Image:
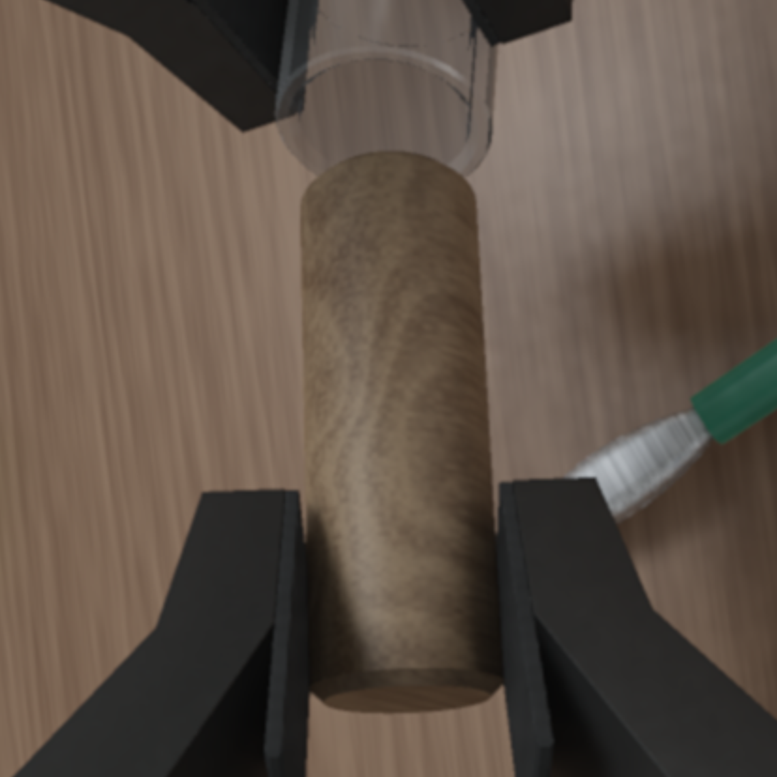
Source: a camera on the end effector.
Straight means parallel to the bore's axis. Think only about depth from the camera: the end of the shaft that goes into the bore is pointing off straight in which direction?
Toward the camera

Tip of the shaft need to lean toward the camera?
No

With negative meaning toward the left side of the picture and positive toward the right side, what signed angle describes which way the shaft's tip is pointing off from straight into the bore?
-7°

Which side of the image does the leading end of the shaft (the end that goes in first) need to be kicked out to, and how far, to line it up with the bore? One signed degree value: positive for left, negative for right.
-7°

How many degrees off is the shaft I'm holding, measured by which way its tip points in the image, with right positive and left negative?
-7°

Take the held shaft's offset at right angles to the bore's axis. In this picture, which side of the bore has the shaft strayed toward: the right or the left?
It has strayed toward the right.

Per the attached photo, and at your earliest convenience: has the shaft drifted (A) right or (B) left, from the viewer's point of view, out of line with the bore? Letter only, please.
A

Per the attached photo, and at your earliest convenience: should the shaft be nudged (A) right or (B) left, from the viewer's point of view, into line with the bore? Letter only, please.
B

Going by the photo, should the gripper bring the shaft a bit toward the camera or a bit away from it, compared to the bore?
A bit away from the camera, 1.5 mm.
